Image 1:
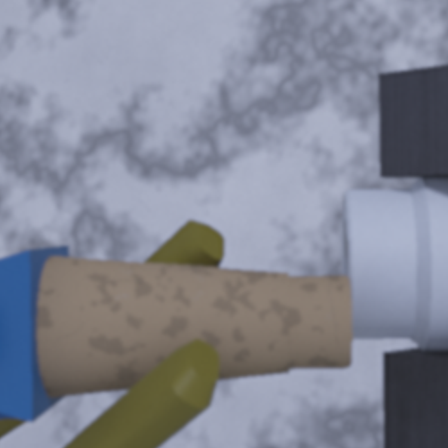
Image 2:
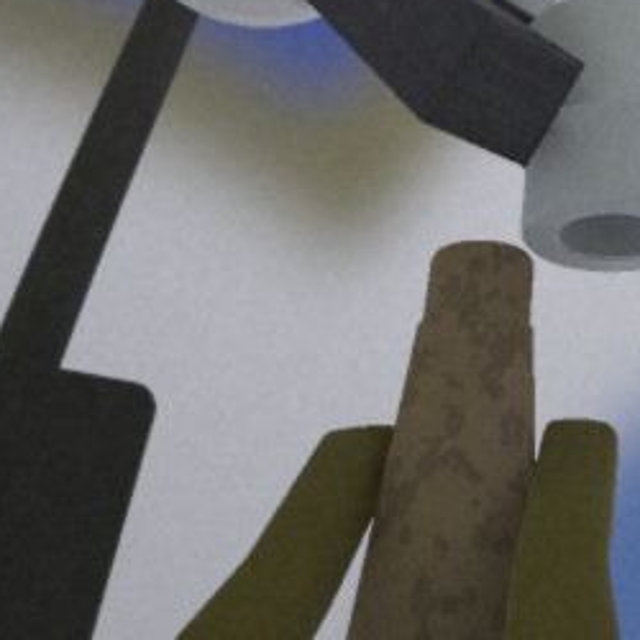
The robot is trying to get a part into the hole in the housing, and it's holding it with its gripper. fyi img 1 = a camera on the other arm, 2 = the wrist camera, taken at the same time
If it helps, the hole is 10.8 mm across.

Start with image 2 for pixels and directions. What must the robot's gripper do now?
Shift the part 13.0 mm right and 5.7 mm toward the camera. Then guide it straight in.
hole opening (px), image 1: (345, 264)
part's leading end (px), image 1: (350, 321)
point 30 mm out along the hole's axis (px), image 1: (101, 268)
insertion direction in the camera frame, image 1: [1.00, -0.01, 0.02]
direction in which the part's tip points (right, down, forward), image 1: [1.00, -0.01, 0.02]
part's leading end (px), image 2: (483, 259)
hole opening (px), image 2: (612, 238)
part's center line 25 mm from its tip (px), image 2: (452, 555)
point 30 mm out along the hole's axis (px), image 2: (607, 616)
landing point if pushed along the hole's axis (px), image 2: (483, 258)
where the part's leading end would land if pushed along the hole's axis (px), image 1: (351, 321)
